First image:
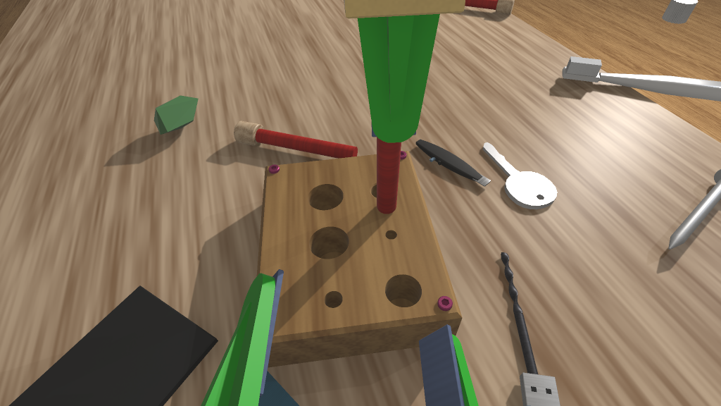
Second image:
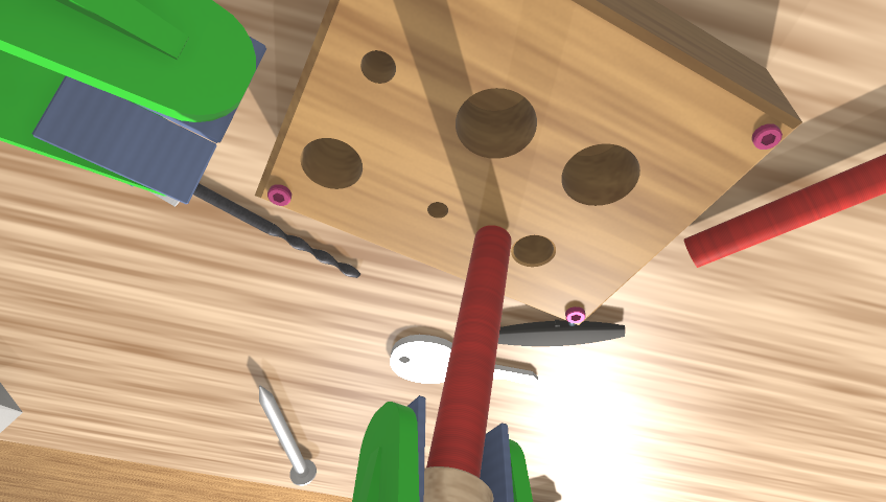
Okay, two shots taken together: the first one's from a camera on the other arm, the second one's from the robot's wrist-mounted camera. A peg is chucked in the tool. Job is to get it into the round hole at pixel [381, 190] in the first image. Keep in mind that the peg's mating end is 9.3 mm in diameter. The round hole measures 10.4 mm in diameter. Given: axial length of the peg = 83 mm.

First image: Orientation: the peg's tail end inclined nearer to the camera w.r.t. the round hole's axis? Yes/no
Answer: Yes
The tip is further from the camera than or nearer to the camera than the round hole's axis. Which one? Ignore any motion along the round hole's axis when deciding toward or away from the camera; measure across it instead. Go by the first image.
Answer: Nearer
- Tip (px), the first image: [386, 205]
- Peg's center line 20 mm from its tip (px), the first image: [387, 179]
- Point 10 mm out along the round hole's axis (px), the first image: [381, 175]
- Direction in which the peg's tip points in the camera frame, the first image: [0.04, 0.56, 0.83]
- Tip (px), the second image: [493, 240]
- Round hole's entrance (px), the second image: [533, 251]
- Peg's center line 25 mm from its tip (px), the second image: [481, 309]
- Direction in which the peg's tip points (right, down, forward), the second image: [0.17, -0.63, 0.76]
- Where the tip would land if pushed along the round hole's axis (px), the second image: [493, 235]
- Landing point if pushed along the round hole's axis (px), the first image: [386, 207]
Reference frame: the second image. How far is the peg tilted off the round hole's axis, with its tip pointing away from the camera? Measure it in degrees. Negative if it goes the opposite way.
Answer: 5.0
